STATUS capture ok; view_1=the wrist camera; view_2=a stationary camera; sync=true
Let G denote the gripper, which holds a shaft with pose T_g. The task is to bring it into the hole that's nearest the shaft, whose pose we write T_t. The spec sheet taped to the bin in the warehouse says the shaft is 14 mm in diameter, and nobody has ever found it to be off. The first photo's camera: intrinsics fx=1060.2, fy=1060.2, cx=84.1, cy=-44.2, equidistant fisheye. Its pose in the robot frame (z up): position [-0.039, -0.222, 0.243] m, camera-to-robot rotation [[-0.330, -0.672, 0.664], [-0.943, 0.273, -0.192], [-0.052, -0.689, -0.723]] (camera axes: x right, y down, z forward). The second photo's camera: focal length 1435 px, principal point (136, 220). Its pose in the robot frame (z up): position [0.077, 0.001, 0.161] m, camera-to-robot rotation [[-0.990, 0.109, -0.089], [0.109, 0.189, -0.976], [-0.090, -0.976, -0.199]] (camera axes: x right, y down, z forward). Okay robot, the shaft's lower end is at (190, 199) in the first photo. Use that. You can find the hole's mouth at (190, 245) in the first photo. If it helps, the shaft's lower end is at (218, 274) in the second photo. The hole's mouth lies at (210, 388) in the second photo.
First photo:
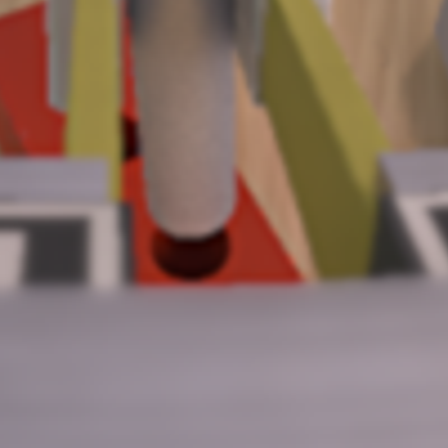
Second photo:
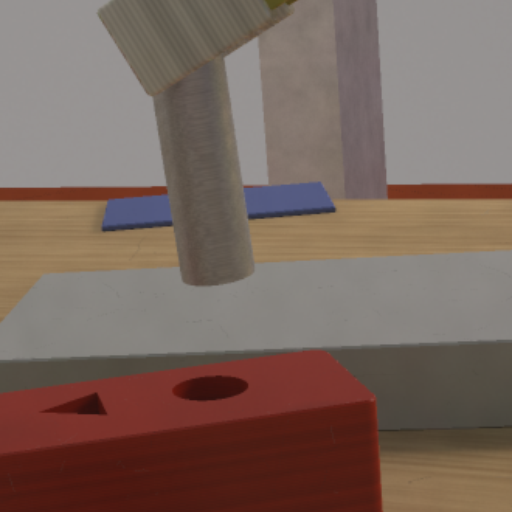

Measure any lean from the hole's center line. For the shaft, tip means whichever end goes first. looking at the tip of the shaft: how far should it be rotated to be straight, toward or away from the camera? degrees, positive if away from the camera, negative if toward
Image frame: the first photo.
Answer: +3°
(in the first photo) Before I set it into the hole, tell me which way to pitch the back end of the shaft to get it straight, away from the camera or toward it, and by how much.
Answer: Toward the camera by 3°
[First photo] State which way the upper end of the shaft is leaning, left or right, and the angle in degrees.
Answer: Left, 3 degrees
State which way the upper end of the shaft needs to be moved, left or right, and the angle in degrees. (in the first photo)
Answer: Right, 3 degrees
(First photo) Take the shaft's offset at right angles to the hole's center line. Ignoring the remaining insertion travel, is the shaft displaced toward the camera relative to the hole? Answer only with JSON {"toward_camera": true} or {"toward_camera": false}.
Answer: {"toward_camera": true}
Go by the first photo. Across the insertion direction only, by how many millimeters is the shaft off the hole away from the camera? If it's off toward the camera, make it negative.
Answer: -3.7 mm
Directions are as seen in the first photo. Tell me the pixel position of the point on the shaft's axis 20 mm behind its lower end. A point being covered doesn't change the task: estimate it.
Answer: (186, 123)
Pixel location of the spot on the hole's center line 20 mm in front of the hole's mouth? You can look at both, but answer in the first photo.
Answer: (194, 188)
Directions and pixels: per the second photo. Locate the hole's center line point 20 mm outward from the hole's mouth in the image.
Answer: (201, 287)
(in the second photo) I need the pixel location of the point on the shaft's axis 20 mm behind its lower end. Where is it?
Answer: (202, 171)
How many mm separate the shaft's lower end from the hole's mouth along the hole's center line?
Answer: 22.8 mm
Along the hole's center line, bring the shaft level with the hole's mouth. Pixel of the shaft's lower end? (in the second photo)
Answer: (227, 389)
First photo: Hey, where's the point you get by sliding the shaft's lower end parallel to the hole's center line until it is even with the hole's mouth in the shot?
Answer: (186, 263)
